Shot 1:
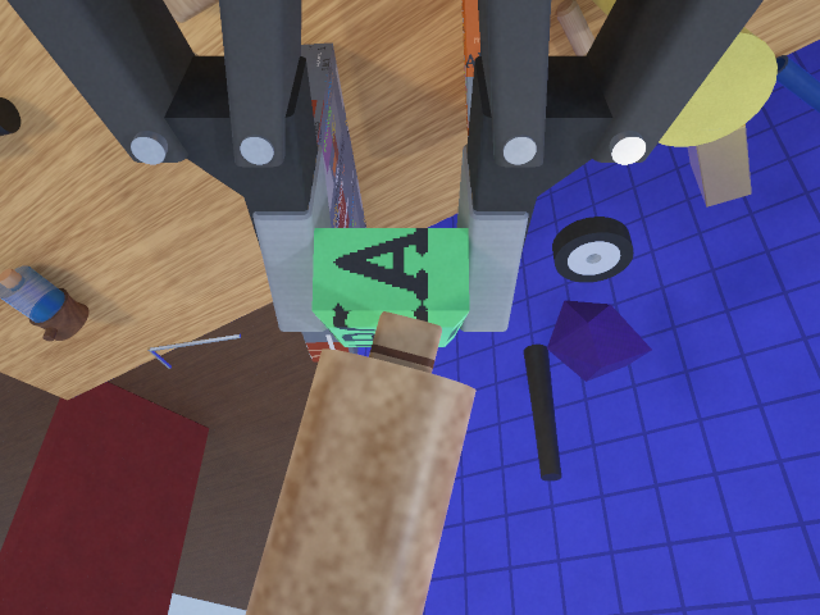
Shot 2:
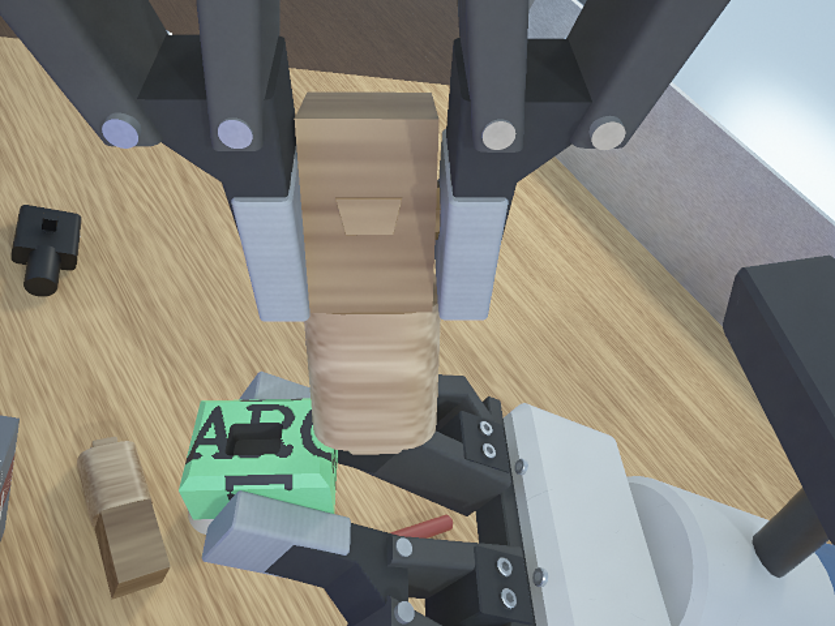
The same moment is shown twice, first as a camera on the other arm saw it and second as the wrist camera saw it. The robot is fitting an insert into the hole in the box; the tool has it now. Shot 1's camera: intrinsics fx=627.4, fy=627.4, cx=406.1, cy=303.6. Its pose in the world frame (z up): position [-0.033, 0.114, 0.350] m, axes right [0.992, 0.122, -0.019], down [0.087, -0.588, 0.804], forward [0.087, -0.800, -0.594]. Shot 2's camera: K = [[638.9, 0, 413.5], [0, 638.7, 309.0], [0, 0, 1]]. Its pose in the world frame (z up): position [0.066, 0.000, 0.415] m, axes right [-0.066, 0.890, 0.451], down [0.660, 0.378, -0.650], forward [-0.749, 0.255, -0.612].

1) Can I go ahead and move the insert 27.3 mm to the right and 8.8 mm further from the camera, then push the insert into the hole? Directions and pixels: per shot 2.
Not yet. That move goes the wrong way. Tilt the insert's rear end 4 degrees to the left and 14 degrees nearer to the camera, pivoting on its tip. Shift the insert 27.3 mm to the left and 8.8 mm further from the camera. Then guide it straight in.
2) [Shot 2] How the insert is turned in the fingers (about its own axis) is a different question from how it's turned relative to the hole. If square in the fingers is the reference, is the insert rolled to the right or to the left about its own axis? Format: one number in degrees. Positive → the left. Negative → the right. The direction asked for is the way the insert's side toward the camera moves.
0
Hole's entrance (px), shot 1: [396, 339]
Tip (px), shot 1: [411, 325]
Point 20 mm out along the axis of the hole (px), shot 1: [396, 449]
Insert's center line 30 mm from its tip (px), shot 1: [354, 541]
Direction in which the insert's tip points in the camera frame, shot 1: [0.25, -0.95, 0.19]
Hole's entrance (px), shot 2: [254, 438]
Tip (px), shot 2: [375, 441]
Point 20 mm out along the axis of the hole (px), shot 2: [238, 386]
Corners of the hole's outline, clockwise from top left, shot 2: [230, 423], [283, 422], [279, 454], [224, 455]
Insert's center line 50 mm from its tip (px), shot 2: [371, 246]
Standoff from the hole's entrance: 1.5 mm
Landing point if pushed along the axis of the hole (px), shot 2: [375, 445]
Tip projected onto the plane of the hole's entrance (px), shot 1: [411, 314]
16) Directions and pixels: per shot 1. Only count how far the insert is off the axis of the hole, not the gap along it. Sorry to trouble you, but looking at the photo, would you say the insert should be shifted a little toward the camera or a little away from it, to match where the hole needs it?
away
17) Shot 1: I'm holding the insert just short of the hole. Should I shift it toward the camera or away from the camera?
I should shift it away from the camera.
